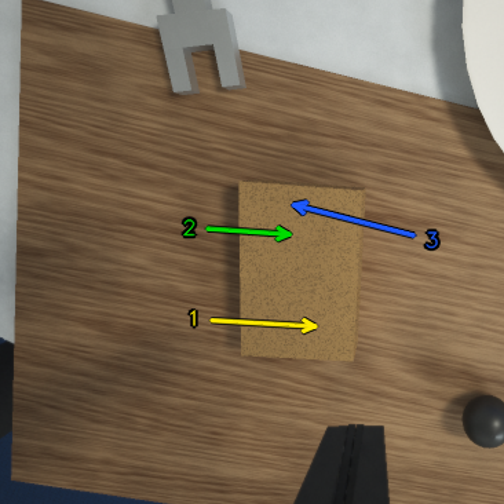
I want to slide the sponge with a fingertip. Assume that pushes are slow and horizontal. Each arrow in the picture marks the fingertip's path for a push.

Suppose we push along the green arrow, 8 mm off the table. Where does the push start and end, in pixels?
From [208, 228] to [288, 234]

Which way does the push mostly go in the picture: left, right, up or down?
right

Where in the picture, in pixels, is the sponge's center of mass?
[304, 270]

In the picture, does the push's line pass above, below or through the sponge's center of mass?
Above it

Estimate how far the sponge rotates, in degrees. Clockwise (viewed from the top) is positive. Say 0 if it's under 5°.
18
